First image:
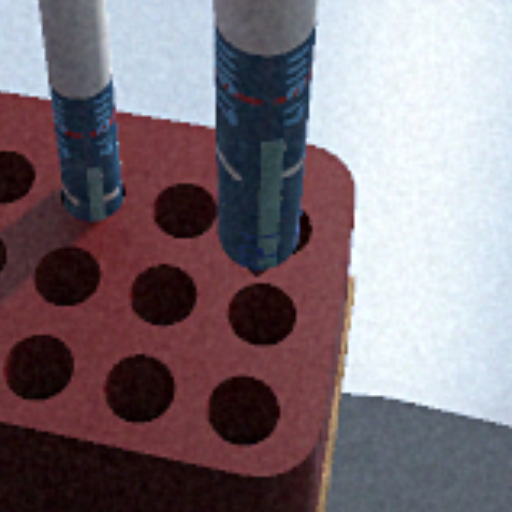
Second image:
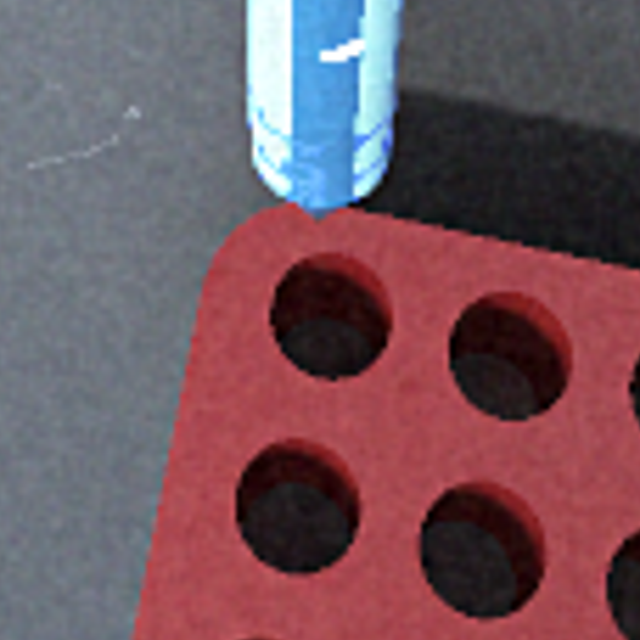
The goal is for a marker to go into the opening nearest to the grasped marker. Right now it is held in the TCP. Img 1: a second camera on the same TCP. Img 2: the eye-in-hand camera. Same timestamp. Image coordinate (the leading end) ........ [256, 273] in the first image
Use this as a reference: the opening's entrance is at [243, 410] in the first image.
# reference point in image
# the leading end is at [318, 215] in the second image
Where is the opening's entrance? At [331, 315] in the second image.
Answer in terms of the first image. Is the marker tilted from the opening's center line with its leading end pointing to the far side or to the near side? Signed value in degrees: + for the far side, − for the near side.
+10.3
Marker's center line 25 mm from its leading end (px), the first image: [258, 210]
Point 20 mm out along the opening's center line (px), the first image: [243, 355]
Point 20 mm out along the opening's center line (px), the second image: [335, 282]
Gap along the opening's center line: 49 mm
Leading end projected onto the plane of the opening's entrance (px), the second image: [312, 305]
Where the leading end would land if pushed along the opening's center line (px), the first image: [254, 416]
